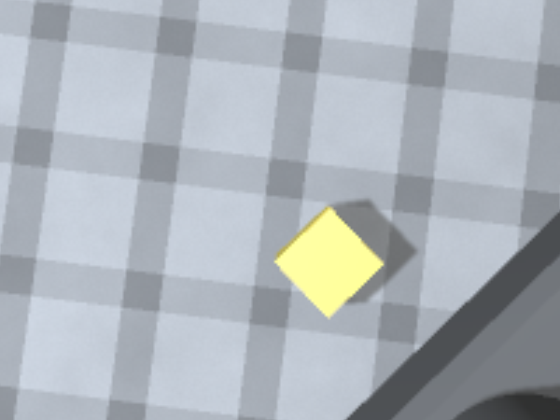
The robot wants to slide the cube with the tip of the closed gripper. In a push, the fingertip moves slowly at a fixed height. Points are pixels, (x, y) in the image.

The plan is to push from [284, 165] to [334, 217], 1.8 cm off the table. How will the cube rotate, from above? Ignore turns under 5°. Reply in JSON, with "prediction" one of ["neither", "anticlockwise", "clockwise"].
{"prediction": "clockwise"}
